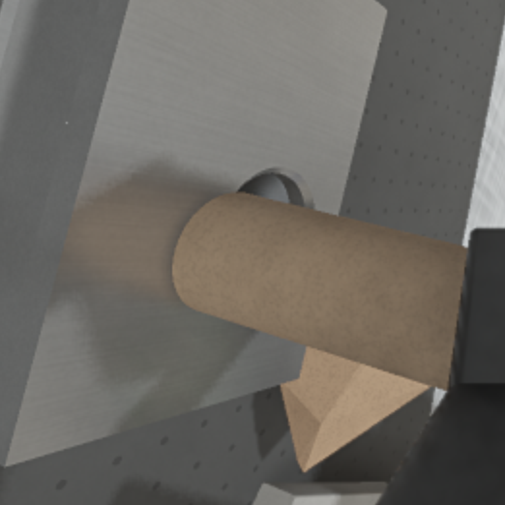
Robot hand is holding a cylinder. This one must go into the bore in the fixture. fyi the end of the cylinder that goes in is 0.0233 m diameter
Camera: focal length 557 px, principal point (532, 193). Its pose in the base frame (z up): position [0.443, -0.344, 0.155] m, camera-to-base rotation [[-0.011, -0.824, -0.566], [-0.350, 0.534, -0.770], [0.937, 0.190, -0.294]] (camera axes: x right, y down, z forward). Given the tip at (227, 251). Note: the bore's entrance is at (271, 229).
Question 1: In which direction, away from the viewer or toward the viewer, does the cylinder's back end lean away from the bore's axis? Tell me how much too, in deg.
away, 1.2°

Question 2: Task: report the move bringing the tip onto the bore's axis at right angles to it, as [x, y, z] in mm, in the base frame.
[-2.7, -11.0, 0.0]

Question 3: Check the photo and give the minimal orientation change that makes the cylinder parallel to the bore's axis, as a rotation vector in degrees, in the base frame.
[-1, 1, 0]

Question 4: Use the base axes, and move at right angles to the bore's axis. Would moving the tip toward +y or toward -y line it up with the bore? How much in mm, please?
-y, 11.0 mm

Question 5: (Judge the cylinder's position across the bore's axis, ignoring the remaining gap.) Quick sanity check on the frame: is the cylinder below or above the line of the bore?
Below

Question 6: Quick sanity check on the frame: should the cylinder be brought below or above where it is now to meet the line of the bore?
Above

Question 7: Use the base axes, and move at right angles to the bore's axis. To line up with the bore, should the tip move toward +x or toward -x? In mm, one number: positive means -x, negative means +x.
2.7

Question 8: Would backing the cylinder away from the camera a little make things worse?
No

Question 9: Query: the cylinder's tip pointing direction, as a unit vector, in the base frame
[0.01, 0.01, -1.00]

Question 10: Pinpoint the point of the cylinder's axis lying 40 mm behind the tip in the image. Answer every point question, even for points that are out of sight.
(412, 304)

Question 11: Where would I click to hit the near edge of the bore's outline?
(229, 216)

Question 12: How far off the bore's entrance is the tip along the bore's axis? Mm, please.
0.4 mm

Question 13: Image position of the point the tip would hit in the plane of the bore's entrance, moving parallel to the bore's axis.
(226, 251)
